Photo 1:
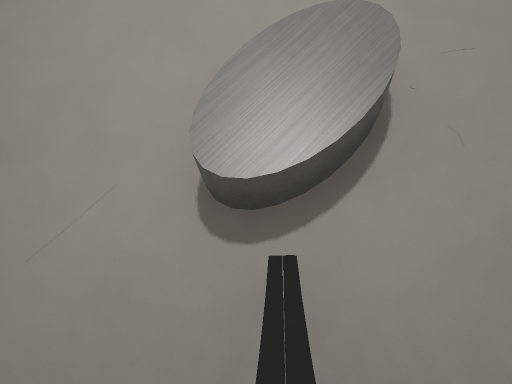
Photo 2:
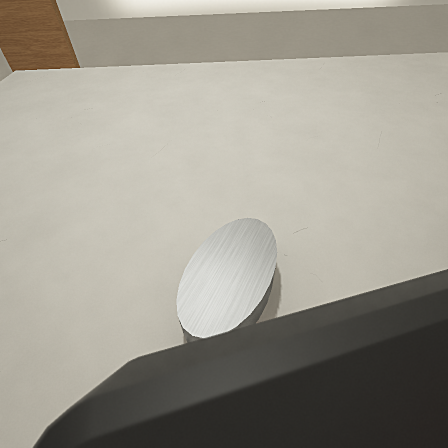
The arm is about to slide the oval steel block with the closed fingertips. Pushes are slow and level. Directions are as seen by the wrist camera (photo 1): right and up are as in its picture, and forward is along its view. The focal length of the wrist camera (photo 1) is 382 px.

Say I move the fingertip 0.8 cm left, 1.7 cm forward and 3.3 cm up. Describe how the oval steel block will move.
It slides, and turns clockwise by about 10° (seen from above).

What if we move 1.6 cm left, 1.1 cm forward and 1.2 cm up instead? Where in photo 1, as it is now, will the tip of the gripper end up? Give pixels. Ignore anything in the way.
[232, 226]
